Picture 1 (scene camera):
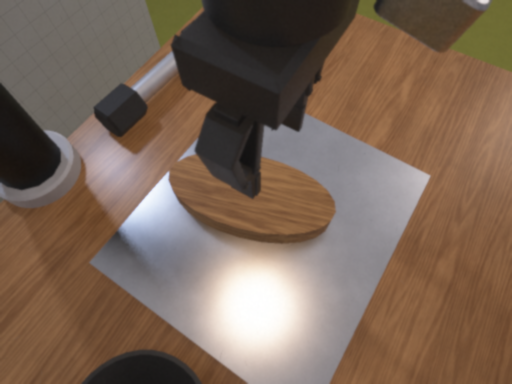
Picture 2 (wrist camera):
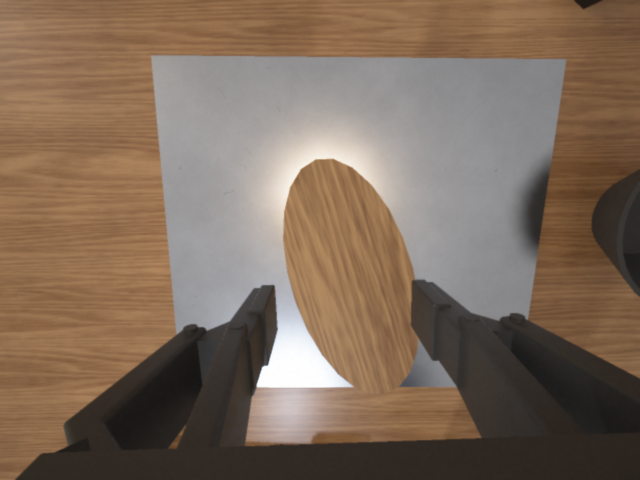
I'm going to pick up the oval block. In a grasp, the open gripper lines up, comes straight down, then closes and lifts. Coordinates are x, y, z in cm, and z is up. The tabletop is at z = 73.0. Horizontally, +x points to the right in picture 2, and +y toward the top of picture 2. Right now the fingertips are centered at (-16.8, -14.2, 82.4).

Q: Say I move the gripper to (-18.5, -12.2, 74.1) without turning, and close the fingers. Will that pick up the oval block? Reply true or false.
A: false

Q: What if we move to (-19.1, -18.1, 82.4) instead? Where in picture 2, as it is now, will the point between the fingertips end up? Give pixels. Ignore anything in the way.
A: (296, 378)

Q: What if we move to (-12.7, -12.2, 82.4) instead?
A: (433, 263)
